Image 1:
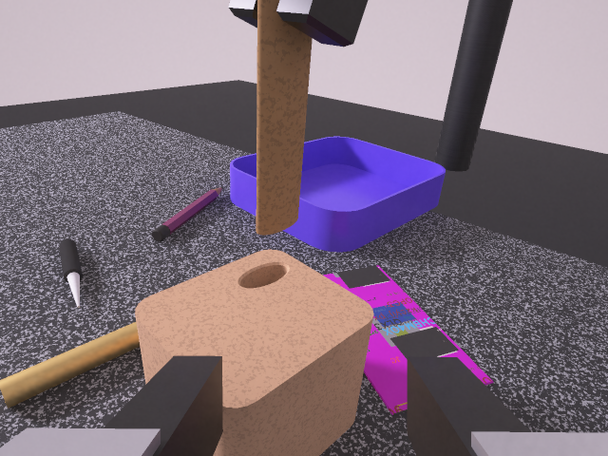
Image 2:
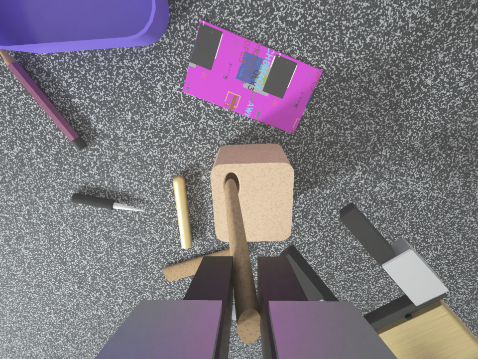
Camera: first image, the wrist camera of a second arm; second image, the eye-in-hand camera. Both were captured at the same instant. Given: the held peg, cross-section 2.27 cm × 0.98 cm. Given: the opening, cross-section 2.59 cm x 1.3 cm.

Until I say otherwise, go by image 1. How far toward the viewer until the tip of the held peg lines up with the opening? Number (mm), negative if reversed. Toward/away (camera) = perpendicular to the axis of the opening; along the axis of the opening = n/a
+4
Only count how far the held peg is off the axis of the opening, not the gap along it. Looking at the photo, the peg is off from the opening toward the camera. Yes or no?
No
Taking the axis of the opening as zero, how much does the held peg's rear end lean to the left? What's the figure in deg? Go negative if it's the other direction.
0
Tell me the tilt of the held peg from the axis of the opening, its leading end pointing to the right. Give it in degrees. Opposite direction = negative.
0
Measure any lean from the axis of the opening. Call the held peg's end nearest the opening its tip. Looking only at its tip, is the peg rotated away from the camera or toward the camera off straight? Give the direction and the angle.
Away from the camera, 9°
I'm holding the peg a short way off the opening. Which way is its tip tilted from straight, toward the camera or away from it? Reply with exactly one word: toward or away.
away
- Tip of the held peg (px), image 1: (277, 224)
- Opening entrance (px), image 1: (264, 274)
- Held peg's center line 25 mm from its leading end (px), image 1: (279, 174)
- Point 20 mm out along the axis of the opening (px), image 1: (265, 236)
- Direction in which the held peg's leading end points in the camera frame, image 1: [-0.07, 0.80, 0.59]
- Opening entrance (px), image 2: (231, 186)
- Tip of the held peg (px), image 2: (230, 191)
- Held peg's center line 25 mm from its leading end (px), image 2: (233, 211)
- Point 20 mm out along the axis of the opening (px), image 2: (230, 197)
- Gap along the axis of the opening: 24 mm
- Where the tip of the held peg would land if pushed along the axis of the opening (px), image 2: (232, 179)
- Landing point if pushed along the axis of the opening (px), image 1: (275, 270)
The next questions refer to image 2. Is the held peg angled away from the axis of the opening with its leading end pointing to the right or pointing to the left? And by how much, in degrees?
7° left
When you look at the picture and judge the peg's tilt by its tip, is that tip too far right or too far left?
The tip is too far left.
